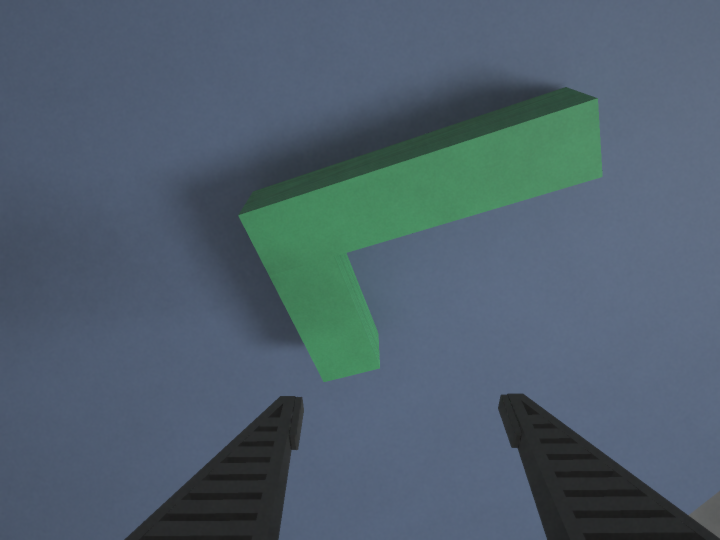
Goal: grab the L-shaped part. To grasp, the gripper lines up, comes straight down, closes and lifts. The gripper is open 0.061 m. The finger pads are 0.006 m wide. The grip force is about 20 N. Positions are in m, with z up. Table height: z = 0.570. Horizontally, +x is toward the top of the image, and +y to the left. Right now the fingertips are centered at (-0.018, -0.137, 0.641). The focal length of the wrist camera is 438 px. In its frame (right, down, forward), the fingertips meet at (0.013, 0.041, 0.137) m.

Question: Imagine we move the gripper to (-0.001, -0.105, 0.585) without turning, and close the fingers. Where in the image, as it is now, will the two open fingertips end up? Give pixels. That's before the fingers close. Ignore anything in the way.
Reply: (238, 266) and (388, 263)

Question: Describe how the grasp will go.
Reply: It's held firmly, and lifts cleanly.

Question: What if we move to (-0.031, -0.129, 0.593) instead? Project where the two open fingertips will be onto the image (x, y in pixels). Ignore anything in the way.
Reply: (300, 336) and (445, 334)

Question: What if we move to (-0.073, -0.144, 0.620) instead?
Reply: (335, 457) and (482, 456)

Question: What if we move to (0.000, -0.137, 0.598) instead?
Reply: (313, 281) and (475, 279)

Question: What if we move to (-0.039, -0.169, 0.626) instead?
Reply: (400, 410) and (567, 408)
